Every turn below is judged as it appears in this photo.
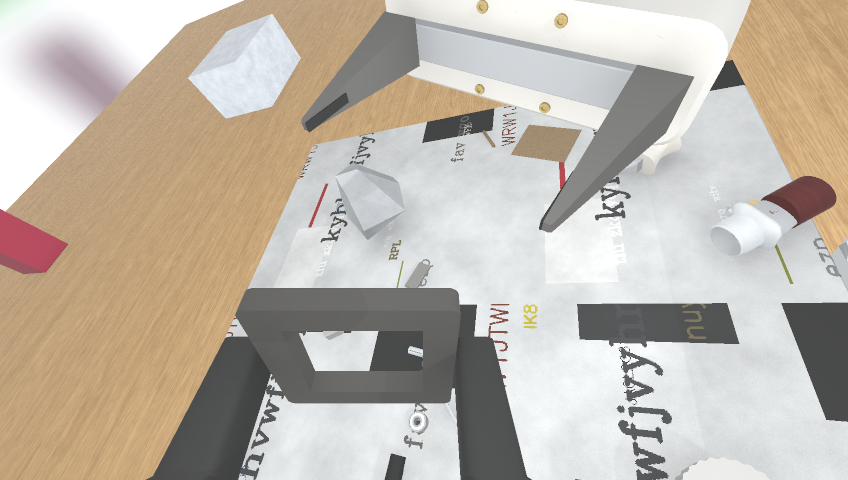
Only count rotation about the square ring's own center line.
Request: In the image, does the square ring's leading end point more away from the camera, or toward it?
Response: Away
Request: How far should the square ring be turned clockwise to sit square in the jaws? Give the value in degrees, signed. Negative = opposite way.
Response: 0
